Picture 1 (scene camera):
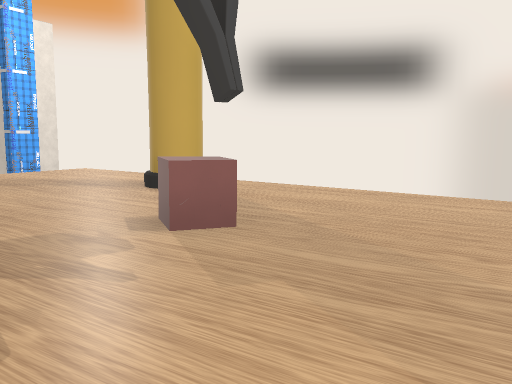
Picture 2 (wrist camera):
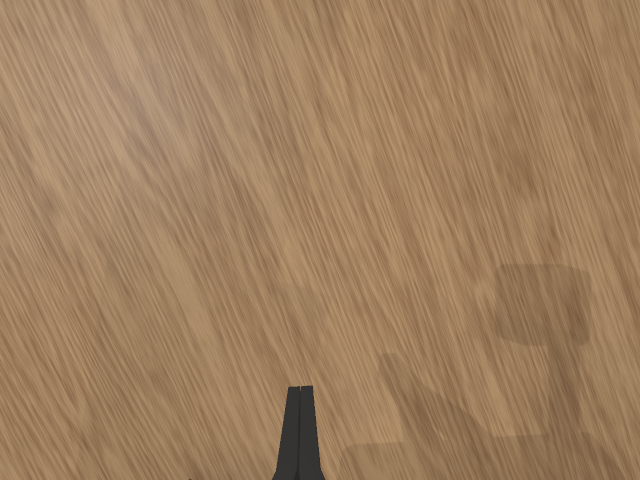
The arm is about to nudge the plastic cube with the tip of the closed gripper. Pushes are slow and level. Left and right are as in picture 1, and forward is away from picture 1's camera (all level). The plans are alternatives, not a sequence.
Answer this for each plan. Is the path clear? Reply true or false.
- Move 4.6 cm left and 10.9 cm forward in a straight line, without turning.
true
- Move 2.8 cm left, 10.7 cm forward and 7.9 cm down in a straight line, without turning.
false
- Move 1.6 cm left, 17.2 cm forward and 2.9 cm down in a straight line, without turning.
true
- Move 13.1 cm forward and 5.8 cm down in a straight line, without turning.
false
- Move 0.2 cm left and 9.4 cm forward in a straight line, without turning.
true
